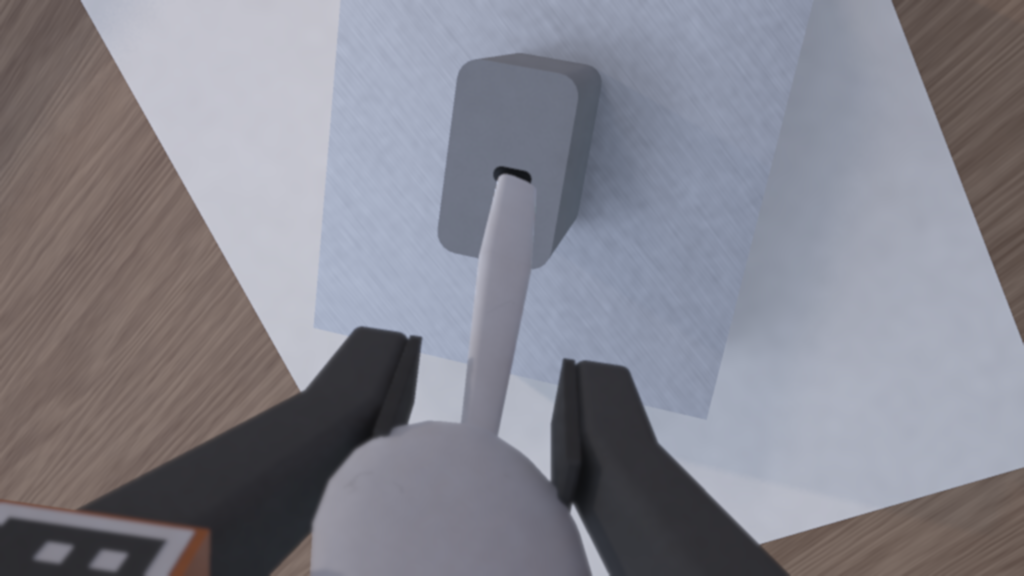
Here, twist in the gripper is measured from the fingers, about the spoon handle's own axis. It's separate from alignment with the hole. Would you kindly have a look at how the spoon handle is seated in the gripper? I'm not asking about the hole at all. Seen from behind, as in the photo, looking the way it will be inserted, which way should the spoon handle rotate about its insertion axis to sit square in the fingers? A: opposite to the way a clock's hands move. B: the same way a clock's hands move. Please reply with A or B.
A
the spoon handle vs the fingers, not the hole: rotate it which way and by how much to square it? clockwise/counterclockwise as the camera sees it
counterclockwise, 14°
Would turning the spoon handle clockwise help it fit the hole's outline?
No.
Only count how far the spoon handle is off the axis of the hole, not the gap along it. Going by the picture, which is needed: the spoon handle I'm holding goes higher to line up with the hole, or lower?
lower
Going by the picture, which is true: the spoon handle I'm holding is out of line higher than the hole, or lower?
higher
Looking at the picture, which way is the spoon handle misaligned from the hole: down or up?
Up
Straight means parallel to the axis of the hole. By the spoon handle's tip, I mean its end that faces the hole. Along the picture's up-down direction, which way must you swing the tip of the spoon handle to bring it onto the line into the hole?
Downward
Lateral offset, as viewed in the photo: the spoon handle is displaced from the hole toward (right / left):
Right
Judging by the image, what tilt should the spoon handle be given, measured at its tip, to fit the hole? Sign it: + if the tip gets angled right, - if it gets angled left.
10°
